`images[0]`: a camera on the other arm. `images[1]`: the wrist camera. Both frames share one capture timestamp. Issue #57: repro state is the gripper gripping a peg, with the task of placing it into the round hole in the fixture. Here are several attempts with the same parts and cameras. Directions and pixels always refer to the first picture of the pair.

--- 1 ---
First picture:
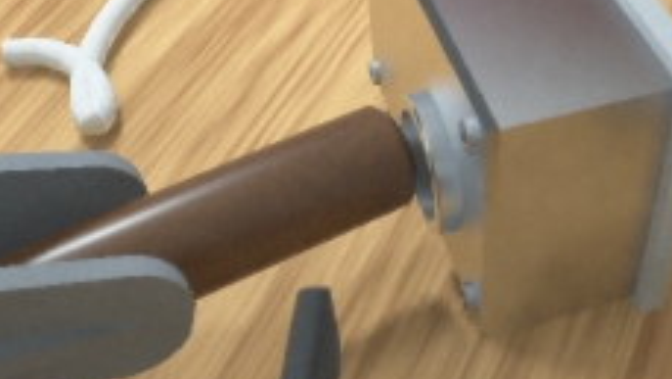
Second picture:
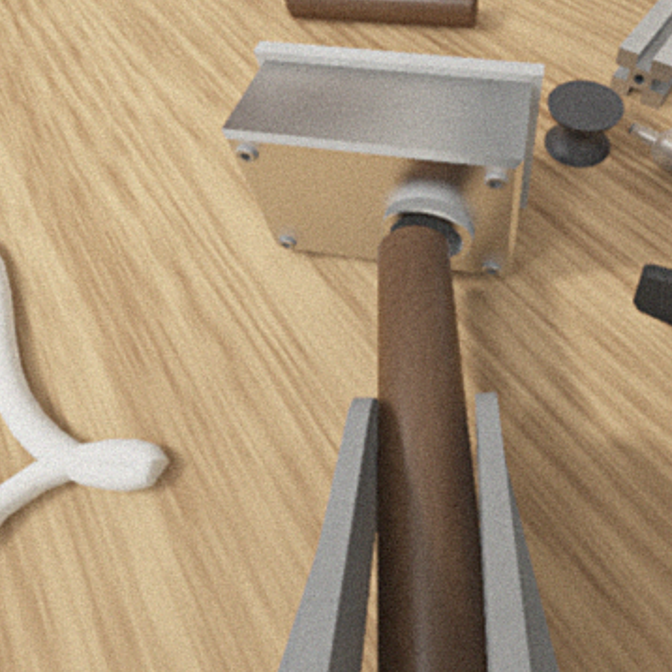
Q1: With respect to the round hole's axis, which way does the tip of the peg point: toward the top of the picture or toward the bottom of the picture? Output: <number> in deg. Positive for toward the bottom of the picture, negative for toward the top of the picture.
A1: -9.1
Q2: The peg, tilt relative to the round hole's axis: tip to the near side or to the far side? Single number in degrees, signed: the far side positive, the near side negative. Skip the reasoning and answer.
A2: 12.1

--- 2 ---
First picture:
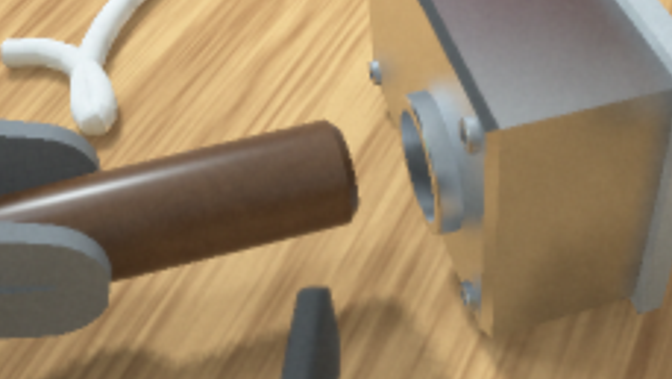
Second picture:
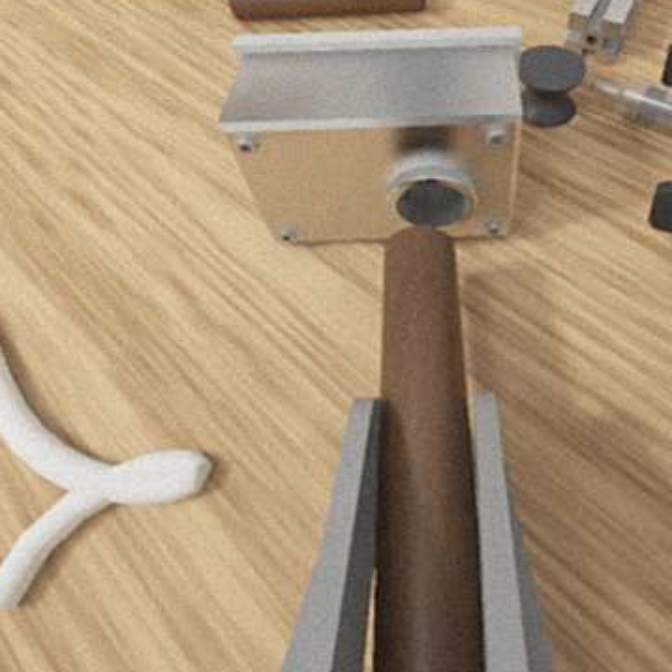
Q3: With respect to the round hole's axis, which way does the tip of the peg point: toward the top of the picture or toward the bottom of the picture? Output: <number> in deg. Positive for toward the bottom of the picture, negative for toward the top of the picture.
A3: 0.0
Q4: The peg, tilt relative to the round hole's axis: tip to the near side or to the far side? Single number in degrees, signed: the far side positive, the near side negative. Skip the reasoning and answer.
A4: 3.9
